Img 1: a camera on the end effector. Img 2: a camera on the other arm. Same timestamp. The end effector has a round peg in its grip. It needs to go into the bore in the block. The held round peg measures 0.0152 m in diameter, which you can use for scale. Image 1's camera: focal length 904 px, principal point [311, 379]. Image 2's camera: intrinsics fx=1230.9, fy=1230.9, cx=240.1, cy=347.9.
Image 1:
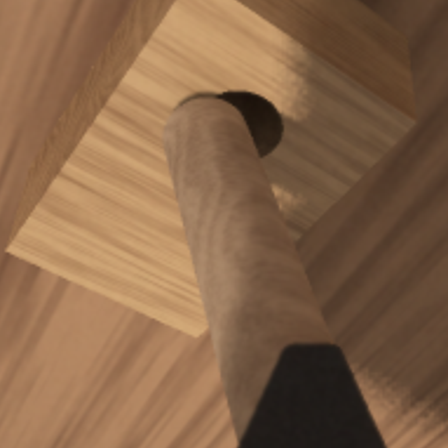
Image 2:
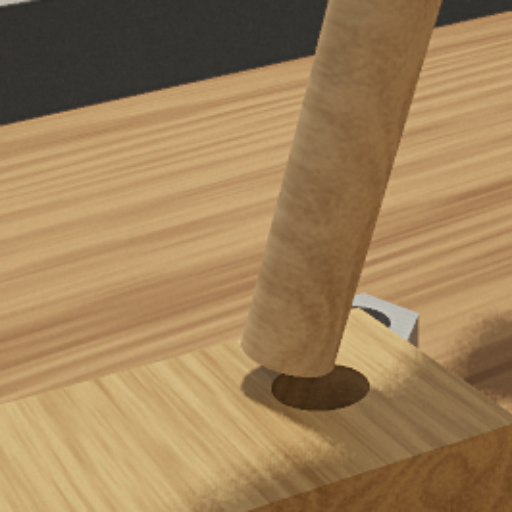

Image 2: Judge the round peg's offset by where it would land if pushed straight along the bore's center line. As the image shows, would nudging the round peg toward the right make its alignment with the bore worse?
No
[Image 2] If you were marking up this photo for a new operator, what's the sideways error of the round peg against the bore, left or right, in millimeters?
Left, 5 mm
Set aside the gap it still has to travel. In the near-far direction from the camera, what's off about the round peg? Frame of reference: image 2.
It's too far from the camera.
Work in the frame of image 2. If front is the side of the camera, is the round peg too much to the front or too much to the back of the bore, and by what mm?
Too much to the back, 3 mm.
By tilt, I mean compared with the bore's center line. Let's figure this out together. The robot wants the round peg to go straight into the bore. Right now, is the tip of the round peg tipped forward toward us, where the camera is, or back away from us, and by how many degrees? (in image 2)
Forward toward us, 2.6 degrees.
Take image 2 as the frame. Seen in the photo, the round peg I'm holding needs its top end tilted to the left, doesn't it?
Yes
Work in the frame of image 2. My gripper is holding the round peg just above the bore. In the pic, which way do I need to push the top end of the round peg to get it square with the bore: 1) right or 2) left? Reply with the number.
2
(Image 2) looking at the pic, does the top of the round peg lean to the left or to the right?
right
